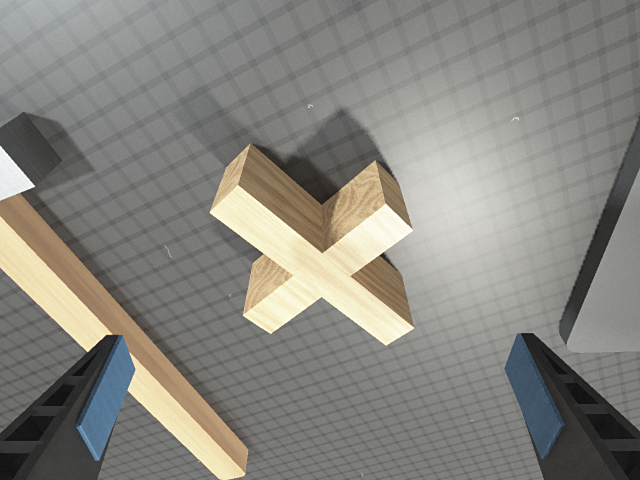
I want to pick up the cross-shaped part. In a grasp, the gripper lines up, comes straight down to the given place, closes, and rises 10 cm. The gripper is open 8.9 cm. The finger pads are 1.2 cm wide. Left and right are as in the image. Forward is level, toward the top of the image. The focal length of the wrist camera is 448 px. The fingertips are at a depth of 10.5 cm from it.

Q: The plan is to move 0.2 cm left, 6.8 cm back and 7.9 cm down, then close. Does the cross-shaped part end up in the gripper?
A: No

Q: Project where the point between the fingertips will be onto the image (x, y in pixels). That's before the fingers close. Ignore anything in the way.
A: [316, 315]

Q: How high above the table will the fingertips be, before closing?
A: 1.1 cm

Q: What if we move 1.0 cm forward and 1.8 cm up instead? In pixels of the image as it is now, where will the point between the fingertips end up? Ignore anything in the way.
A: [320, 389]

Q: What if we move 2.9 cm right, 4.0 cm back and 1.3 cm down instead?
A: [413, 405]
